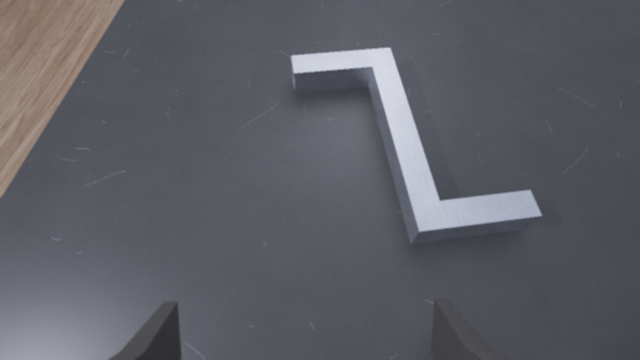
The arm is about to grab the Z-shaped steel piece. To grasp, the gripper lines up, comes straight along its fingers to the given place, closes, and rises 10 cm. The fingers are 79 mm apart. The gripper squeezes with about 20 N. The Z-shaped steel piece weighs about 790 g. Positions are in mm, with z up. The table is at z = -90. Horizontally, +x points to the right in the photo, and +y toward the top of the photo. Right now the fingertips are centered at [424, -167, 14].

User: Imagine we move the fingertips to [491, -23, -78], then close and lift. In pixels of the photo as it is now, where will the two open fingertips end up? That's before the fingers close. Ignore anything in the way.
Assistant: [349, 132] and [461, 132]

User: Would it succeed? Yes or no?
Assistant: Yes

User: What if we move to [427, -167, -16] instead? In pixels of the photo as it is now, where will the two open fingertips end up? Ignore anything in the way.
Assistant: [211, 341] and [419, 338]
